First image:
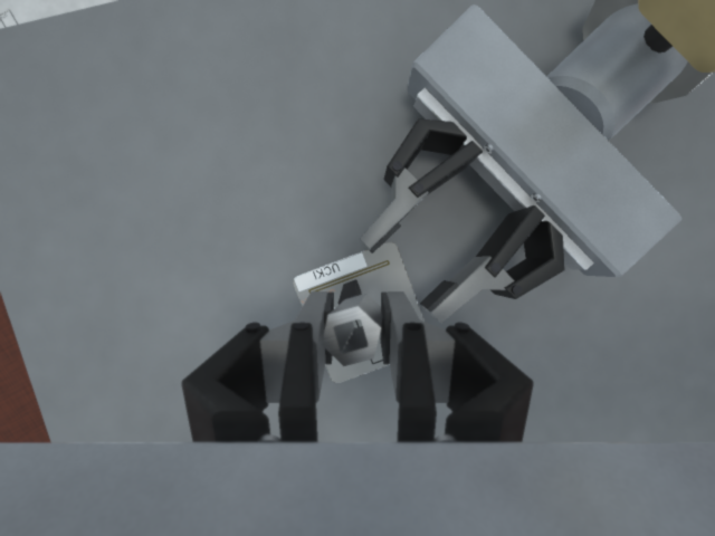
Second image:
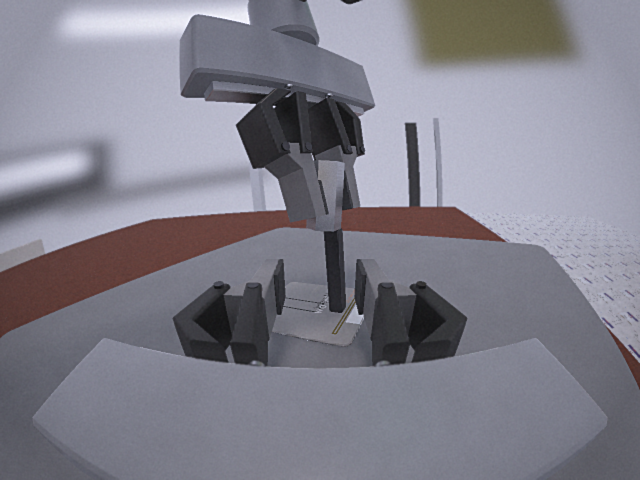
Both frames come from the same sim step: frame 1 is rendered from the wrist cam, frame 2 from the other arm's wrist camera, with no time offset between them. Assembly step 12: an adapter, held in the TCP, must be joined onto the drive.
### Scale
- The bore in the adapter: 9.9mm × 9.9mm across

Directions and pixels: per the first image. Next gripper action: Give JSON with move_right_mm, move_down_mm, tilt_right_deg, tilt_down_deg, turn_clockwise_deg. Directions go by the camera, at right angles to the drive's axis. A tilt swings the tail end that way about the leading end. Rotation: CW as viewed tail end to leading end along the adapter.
{"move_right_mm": -5.2, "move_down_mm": -3.1, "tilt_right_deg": 6, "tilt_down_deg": 4, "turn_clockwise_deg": -3}
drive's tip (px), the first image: (350, 308)
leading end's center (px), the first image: (361, 315)
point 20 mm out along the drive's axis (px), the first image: (349, 319)
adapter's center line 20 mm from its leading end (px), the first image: (357, 324)
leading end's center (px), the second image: (323, 228)
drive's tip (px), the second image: (333, 229)
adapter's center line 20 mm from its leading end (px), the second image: (325, 195)
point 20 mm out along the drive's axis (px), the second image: (330, 197)
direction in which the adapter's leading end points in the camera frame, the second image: [-0.05, 0.97, 0.23]
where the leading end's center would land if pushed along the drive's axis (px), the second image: (323, 230)
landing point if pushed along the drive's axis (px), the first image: (361, 314)
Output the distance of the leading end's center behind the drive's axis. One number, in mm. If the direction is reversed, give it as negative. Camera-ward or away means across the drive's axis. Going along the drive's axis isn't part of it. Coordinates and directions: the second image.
-1.7
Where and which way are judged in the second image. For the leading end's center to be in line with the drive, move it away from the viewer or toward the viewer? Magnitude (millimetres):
1.7 mm away
